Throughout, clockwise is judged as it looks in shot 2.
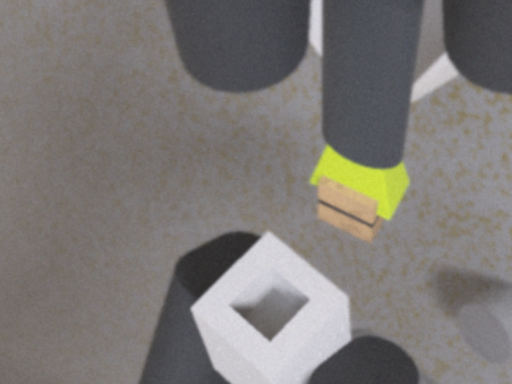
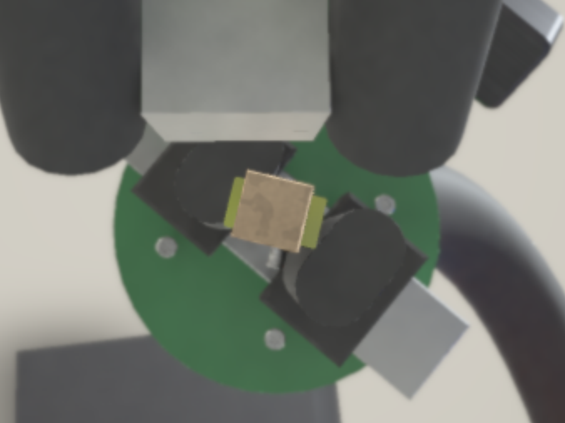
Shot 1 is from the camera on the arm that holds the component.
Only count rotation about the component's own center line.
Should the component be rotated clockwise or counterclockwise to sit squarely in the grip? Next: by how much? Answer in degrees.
clockwise, 26°
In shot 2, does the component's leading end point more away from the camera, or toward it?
toward
